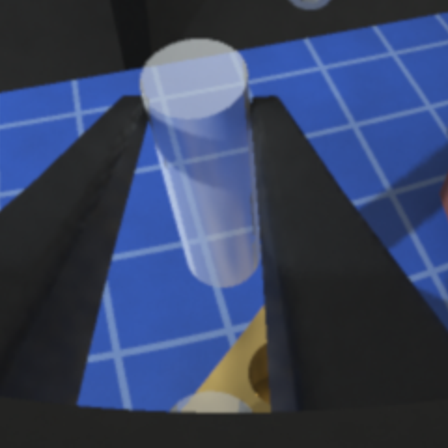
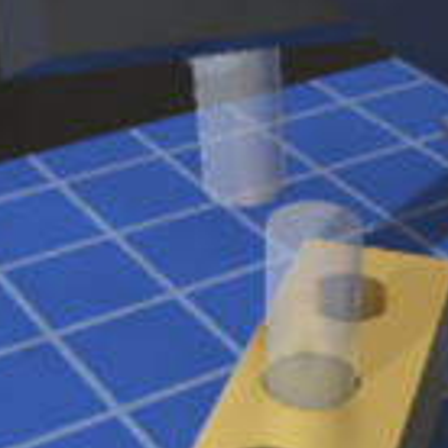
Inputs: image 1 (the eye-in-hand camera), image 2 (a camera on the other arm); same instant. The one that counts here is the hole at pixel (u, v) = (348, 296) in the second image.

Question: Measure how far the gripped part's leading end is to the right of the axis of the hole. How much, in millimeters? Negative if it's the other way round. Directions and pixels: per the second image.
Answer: -24
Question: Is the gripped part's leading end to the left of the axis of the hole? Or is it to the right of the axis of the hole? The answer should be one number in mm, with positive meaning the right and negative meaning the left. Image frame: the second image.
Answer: -24
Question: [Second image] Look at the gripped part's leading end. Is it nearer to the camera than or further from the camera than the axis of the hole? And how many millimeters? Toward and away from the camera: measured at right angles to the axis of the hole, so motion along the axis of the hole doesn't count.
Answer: 19 mm further
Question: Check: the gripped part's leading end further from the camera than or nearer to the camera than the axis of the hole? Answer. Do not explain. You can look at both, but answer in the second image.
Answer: Further
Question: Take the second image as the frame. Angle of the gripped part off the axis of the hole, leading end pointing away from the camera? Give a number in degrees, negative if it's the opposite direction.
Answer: 5.2
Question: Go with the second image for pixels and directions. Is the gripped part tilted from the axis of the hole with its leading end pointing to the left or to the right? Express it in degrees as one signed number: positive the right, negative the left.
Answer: 2.7
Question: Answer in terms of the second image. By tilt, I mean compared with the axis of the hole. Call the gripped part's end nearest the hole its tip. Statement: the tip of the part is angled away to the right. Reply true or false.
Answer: true
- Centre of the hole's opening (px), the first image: [287, 372]
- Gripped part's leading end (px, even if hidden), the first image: [224, 256]
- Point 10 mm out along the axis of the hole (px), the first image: [290, 358]
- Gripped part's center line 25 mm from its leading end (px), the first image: [215, 206]
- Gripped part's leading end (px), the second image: [244, 187]
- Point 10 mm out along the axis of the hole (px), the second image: [349, 259]
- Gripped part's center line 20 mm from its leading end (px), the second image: [240, 114]
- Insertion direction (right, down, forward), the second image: [-0.01, 0.89, 0.45]
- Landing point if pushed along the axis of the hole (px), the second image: [244, 251]
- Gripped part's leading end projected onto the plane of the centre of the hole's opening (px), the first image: [224, 287]
